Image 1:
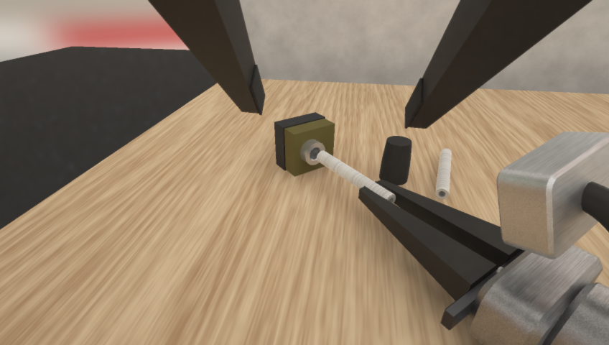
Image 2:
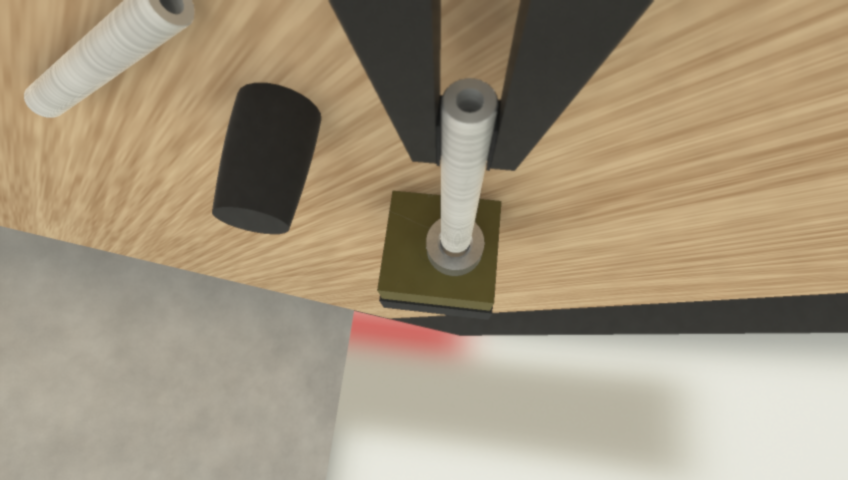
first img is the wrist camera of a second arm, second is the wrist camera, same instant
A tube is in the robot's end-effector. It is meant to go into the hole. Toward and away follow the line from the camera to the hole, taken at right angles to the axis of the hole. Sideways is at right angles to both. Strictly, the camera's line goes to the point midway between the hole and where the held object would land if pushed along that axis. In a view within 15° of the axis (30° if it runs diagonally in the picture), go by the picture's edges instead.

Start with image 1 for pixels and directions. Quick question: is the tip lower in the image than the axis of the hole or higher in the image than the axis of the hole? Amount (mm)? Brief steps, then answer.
Tip at (321, 156), hole at (315, 154)
Gap along the axis ≈ 10.6 mm
Pushed straight in, it lands at (315, 152)
Its miss has a component of 1.3 px up in the image
Scale that way ≈ 0.95 px/mm
Offset = 1.3 / 0.95 = 1.4 mm
So: higher, 1.4 mm
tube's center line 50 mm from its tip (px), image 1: (354, 177)
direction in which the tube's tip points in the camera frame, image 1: [-0.56, -0.42, 0.71]
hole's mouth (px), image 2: (455, 241)
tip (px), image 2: (455, 238)
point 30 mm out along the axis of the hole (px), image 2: (457, 217)
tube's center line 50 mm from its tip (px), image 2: (461, 187)
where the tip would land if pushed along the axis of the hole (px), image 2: (454, 246)

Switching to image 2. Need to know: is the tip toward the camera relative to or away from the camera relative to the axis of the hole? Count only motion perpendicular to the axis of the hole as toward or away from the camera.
toward
